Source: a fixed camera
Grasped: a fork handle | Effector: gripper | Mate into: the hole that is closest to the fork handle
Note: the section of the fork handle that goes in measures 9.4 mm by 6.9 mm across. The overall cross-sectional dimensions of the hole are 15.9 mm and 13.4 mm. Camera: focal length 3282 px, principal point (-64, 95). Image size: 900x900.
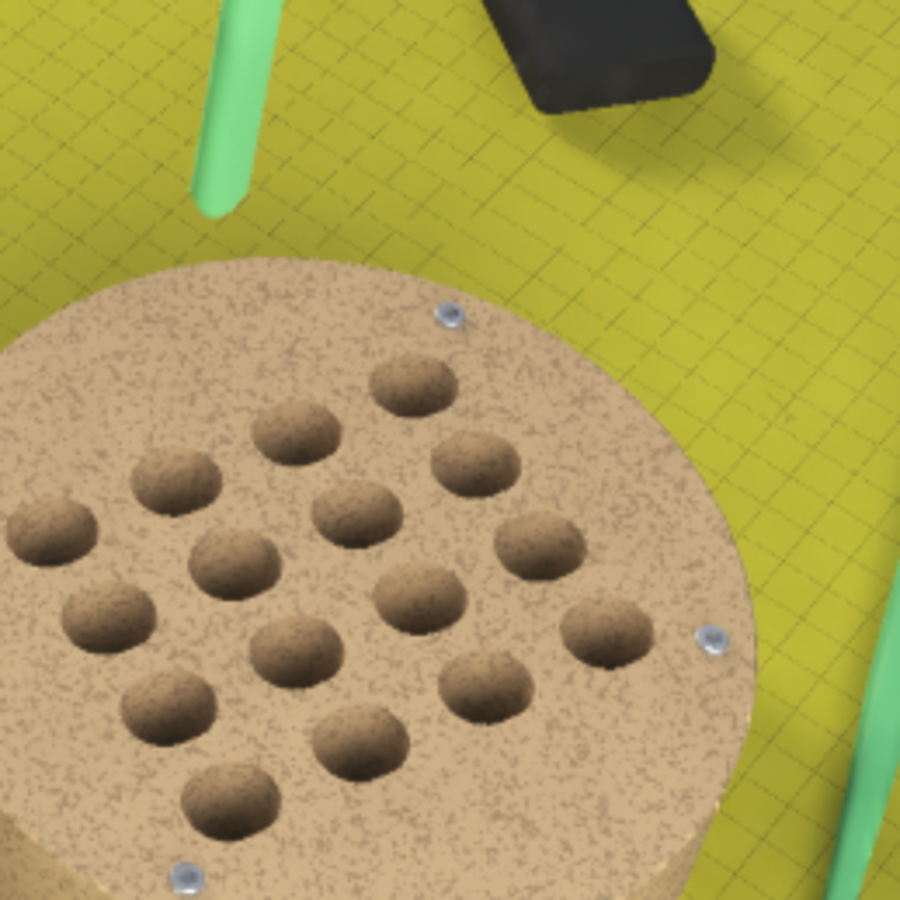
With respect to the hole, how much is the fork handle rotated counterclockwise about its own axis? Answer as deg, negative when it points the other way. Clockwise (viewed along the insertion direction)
7

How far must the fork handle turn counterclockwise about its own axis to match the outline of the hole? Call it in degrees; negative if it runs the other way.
-7

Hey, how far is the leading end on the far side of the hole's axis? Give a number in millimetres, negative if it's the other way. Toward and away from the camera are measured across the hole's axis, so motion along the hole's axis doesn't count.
1.0
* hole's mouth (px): (176, 481)
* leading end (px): (216, 205)
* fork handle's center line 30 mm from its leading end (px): (240, 68)
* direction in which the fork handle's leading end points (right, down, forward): [-0.06, 0.69, 0.72]

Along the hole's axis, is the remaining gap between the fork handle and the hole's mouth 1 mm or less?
no
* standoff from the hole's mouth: 67.3 mm
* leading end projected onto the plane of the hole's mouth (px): (169, 475)
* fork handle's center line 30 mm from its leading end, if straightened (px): (240, 67)
